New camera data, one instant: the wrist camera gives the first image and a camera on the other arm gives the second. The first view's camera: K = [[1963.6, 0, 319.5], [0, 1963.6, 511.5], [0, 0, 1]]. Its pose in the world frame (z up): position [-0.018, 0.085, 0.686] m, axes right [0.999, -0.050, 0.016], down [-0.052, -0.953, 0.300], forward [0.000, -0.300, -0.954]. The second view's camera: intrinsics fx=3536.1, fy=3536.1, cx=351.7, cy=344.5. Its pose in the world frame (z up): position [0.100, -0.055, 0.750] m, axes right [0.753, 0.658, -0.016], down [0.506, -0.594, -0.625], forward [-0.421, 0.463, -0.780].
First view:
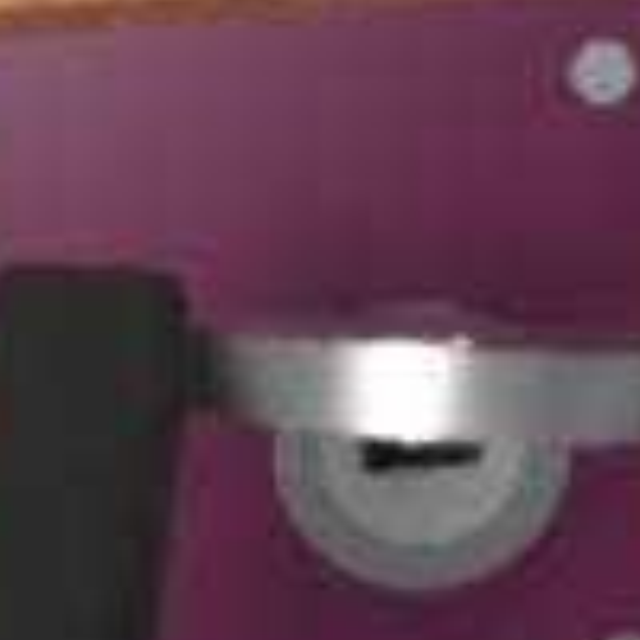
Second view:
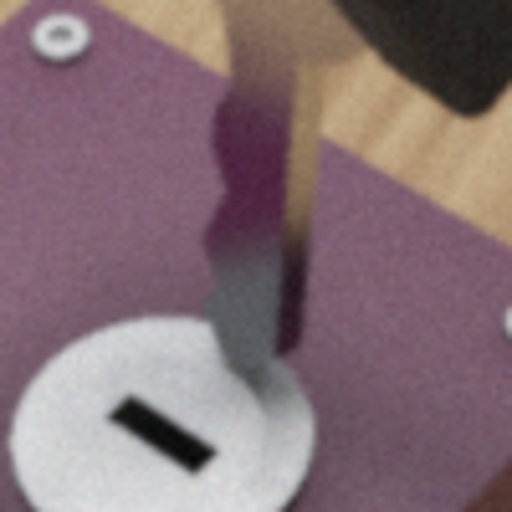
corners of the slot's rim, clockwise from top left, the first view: (359, 433), (481, 422), (484, 463), (363, 474)
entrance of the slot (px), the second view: (162, 435)
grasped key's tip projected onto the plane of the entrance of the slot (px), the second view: (245, 357)
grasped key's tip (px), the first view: (414, 325)

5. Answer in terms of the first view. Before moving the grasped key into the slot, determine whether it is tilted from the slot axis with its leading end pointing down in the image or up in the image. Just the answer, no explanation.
down
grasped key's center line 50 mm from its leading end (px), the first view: (453, 385)
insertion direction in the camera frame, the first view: [-0.02, -0.30, 0.95]
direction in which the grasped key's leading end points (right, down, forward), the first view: [0.01, -0.15, 0.99]

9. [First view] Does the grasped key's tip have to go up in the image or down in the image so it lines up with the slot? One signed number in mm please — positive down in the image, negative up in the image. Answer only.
9

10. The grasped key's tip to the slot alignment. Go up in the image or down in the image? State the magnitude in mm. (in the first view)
down, 9 mm
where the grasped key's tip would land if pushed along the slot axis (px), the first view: (414, 323)
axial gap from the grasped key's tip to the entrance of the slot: 0 mm
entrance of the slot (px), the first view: (422, 448)
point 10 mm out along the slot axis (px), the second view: (154, 345)
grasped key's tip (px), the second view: (245, 353)

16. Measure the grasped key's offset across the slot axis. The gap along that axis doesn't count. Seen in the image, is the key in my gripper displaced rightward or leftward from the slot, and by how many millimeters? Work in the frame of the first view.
Leftward, 1 mm

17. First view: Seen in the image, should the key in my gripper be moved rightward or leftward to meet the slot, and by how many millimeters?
Rightward, 1 mm
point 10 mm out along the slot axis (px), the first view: (432, 490)
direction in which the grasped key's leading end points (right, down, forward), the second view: [-0.07, 0.72, 0.69]
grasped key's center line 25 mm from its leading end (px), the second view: (265, 80)
